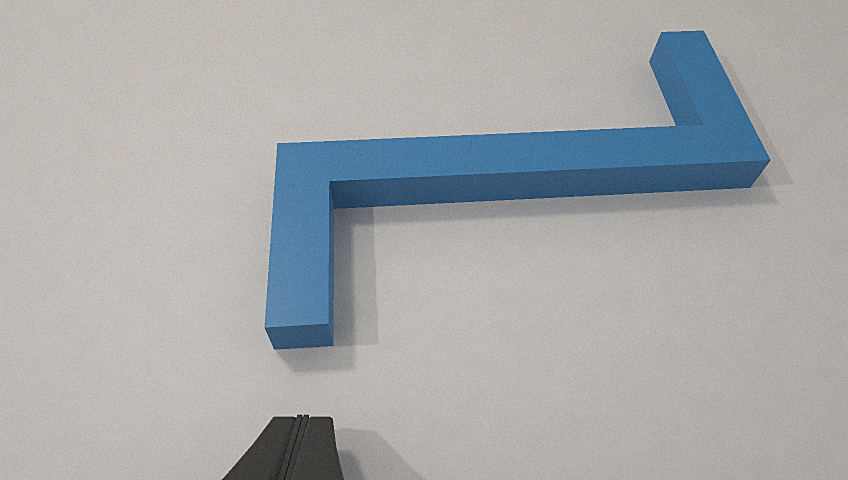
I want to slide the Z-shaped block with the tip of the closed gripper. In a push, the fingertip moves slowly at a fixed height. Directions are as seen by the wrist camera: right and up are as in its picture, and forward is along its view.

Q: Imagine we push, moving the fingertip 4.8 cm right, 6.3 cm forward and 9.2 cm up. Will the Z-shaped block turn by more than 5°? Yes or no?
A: Yes
